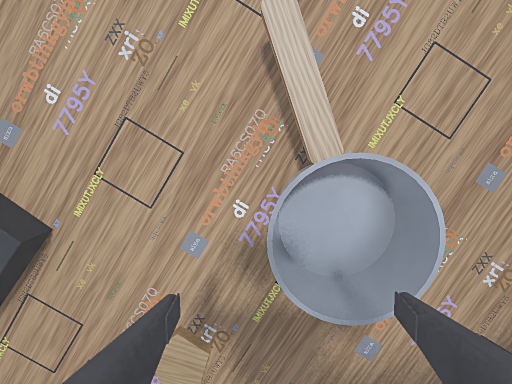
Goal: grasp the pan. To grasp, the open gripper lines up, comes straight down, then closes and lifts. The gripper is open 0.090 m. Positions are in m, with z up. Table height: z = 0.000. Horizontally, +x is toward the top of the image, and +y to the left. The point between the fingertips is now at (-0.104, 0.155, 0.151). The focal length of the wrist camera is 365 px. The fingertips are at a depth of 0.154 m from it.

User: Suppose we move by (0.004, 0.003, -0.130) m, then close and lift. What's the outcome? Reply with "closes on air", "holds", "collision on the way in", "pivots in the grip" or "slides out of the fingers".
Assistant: holds

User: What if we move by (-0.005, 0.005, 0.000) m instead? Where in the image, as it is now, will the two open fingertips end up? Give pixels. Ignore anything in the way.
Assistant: (168, 314) and (381, 313)

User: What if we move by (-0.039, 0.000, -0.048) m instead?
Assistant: (200, 331) and (359, 330)
